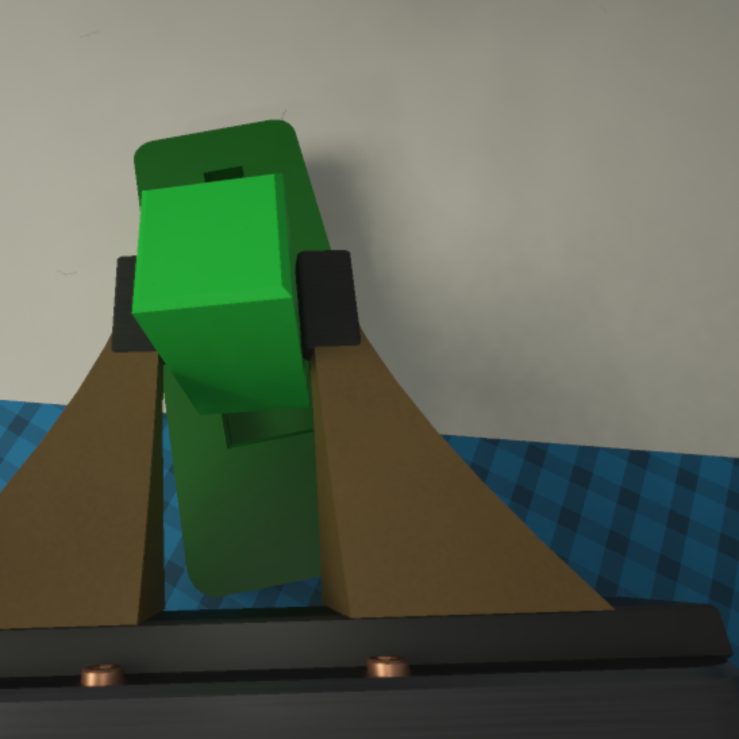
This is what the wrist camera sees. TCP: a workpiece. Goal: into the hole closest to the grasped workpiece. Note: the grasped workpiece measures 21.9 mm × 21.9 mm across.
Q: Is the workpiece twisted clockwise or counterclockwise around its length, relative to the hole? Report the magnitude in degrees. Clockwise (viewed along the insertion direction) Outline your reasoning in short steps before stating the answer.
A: Across its bottom, its midline runs from (207,367) to (299,359)
Matched to the hole, that would run from (207,373) to (298,352)
So it's rolled about 9° clockwise
Final answer: Clockwise, 9°
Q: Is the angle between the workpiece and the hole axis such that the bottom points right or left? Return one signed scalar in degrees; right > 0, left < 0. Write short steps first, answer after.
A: Bottom at (252,363)
30 mm back along its center line: (227,288)
If it were straight, that would be at (247,297)
The difference has a component of 19.6 px left
At about 6.14 px/mm, that's 19.6 / 6.14 = 3.2 mm
Its back end leans asin(3.2 / 30) = 6° that way, so its bottom points right
Final answer: 6
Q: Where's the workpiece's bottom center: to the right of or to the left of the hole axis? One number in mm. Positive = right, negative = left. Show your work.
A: Bottom at (252,363), hole at (270,386)
Gap along the axis ≈ 11.6 mm
Pushed straight in, it lands at (254,381)
Its miss has a component of 15.8 px left
Scale that way ≈ 4.4 px/mm
Offset = 15.8 / 4.4 = 3.6 mm
Final answer: -3.6
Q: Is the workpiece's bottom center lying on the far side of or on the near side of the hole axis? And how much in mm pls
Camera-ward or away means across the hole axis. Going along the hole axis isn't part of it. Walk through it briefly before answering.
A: Bottom at (252,363), hole at (270,386)
Gap along the axis ≈ 11.6 mm
Pushed straight in, it lands at (254,381)
Its miss has a component of 5.8 px to the far side
Scale that way ≈ 4.2 px/mm
Offset = 5.8 / 4.2 = 1.4 mm
Final answer: Far side, 1.4 mm
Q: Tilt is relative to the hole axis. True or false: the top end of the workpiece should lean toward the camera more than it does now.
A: True
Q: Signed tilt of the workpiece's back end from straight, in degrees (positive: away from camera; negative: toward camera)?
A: +4°
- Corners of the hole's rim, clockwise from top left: (214,351), (306,333), (330,424), (231,443)
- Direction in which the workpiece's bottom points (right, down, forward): [0.16, 0.48, 0.86]
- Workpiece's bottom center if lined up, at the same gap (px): (270,368)
